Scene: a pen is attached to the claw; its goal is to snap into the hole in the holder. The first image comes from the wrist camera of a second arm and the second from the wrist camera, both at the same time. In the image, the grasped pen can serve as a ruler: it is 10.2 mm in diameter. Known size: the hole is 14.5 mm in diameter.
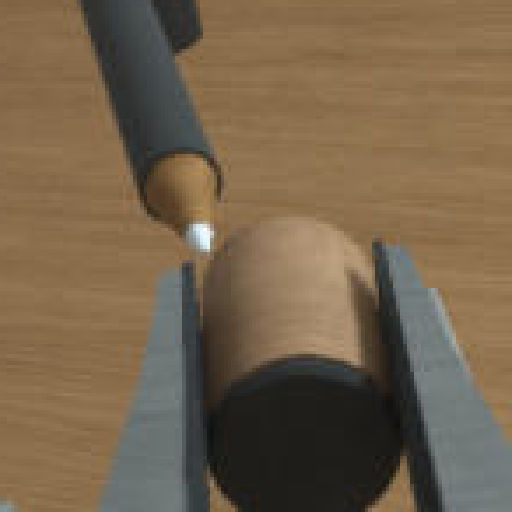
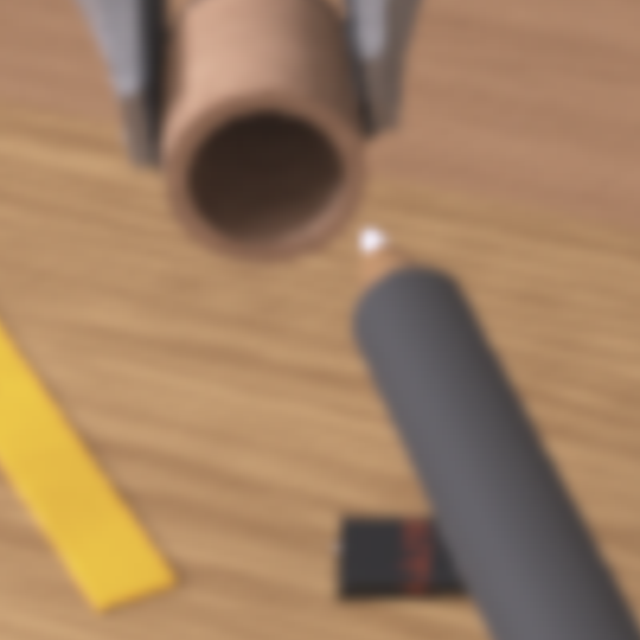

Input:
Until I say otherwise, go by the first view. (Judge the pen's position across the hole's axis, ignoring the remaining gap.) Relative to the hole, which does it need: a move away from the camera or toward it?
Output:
toward

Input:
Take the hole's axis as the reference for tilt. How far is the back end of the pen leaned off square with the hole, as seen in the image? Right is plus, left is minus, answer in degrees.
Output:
-10°

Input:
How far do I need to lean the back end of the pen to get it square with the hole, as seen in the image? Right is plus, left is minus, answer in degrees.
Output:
10°

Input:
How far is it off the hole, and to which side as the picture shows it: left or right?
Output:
9 mm to the left
